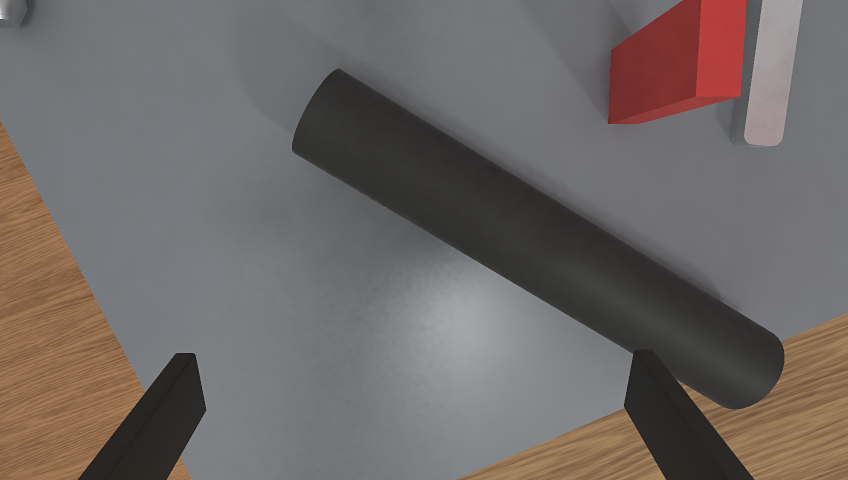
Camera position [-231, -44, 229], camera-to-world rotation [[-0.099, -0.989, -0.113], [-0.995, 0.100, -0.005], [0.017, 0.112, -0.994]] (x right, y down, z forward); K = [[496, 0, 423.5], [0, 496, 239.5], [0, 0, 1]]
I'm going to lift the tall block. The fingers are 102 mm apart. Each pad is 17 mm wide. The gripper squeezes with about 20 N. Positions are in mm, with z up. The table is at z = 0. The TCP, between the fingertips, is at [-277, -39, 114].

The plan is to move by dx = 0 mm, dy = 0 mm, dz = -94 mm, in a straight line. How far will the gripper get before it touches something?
About 80 mm

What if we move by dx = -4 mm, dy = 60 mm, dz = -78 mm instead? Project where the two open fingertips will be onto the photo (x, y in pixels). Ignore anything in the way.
[135, 328] and [394, 326]

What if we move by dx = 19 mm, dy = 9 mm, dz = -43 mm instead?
[223, 274] and [541, 272]

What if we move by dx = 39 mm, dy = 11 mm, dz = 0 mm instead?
[131, 224] and [572, 223]

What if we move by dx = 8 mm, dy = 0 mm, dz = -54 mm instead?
[266, 296] and [559, 295]
